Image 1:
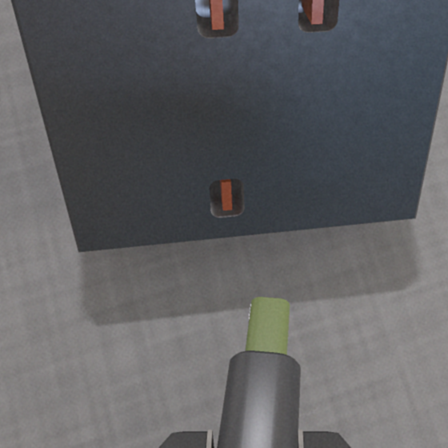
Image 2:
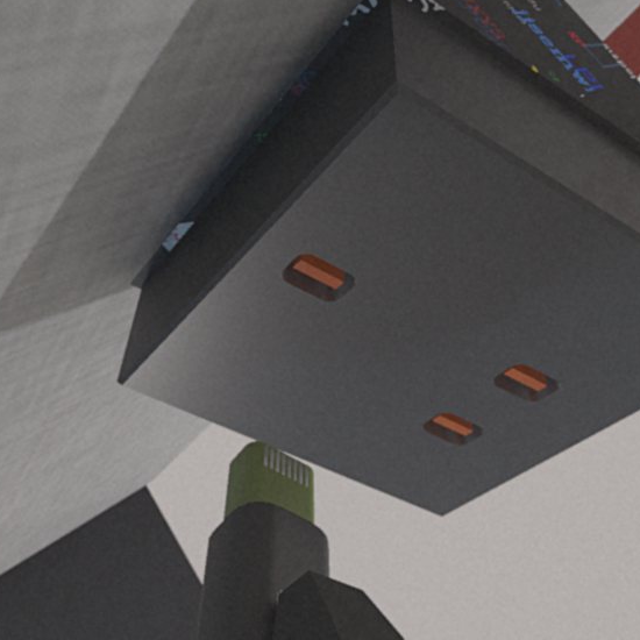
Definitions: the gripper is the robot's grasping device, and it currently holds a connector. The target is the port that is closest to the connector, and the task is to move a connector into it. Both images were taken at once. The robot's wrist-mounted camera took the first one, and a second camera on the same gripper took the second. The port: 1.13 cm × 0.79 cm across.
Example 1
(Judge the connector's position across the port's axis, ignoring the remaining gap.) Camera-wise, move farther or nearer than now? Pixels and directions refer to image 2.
Nearer
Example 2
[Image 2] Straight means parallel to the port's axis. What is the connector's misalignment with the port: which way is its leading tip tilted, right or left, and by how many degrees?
Left, 2 degrees
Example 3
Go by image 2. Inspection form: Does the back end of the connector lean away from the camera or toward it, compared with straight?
The back end leans 14° toward the camera.
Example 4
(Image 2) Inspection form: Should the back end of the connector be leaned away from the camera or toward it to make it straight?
The back end should be leaned 14° away from the camera.
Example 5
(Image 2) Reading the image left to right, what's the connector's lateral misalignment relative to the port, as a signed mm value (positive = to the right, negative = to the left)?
-5.1 mm
